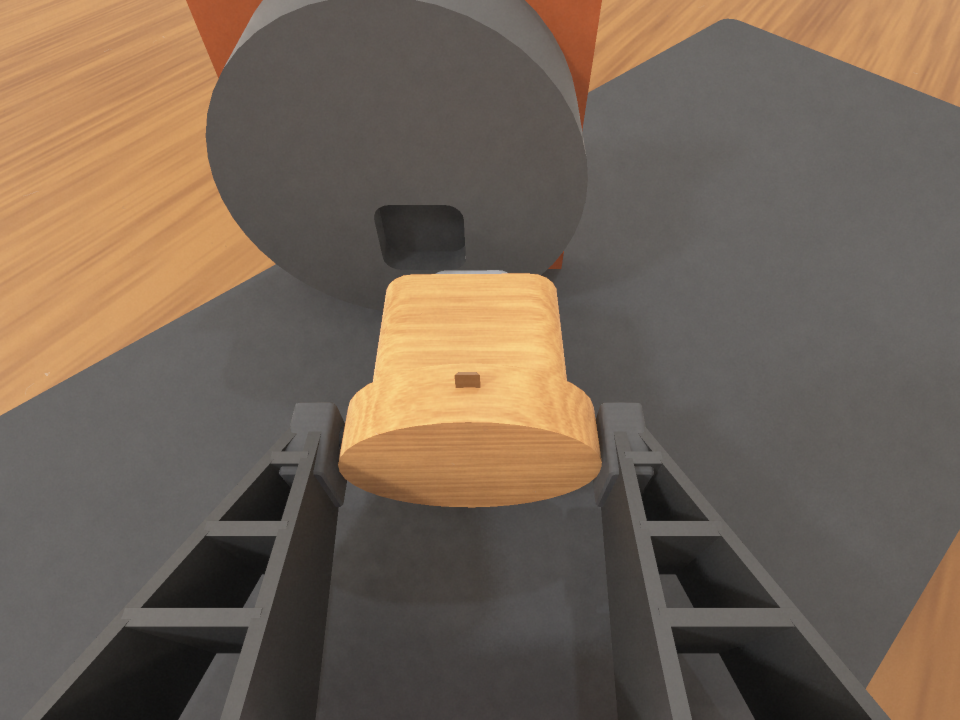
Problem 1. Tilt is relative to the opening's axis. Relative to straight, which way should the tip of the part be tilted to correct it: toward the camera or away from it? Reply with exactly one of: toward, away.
toward

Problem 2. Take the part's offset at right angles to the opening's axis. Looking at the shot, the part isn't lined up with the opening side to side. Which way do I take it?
Left

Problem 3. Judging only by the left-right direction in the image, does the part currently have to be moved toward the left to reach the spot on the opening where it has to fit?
Yes

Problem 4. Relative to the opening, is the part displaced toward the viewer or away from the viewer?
Away from the viewer

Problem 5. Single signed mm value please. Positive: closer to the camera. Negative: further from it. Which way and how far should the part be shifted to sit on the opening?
5.6
